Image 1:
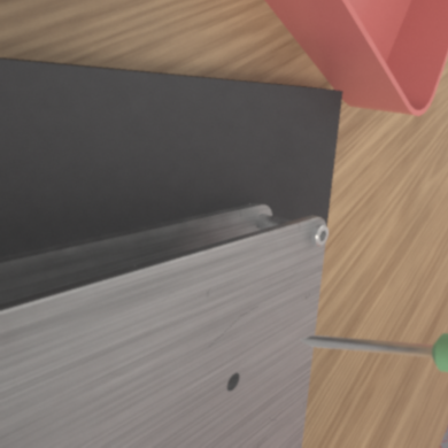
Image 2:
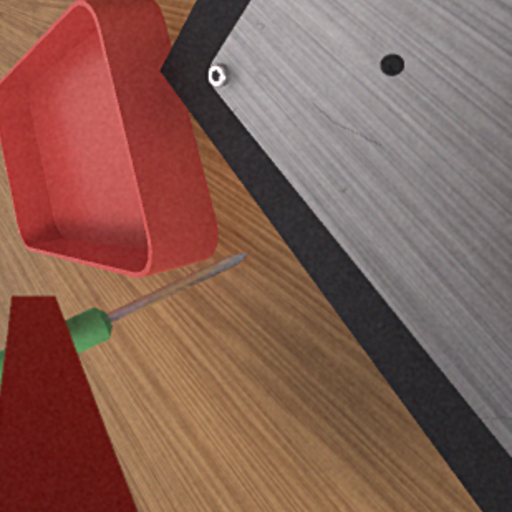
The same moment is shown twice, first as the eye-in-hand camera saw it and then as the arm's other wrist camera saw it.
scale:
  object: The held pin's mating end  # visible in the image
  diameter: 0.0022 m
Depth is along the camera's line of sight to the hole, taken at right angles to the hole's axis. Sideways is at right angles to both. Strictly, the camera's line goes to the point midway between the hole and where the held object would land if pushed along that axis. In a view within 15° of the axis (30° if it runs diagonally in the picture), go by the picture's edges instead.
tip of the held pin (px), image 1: (300, 339)
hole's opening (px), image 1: (233, 382)
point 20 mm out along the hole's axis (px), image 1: (297, 405)
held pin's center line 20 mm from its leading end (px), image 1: (383, 346)
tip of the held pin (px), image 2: (247, 253)
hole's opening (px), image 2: (392, 65)
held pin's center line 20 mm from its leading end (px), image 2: (159, 295)
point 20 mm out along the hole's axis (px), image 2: (311, 78)
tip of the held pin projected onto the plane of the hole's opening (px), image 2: (367, 221)
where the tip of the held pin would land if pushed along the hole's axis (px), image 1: (181, 302)

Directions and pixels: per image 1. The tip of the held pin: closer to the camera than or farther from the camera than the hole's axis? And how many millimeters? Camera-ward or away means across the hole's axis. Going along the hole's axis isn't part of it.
32 mm closer

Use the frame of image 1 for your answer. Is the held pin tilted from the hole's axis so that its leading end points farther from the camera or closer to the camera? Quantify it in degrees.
12° farther

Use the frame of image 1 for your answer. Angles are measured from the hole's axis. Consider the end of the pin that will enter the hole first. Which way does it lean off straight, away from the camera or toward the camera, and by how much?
Away from the camera, 12°

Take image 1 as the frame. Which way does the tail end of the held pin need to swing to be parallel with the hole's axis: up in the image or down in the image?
down

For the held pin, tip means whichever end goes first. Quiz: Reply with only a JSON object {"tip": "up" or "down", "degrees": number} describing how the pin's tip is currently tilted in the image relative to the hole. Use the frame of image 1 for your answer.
{"tip": "down", "degrees": 8}

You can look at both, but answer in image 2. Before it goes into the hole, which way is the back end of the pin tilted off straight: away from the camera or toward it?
The back end is tilted 10° away from the camera.

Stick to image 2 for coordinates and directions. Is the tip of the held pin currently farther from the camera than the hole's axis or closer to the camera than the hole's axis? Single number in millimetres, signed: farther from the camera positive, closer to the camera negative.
17

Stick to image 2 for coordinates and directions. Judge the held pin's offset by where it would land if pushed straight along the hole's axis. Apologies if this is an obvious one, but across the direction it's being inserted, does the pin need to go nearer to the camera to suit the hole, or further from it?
nearer
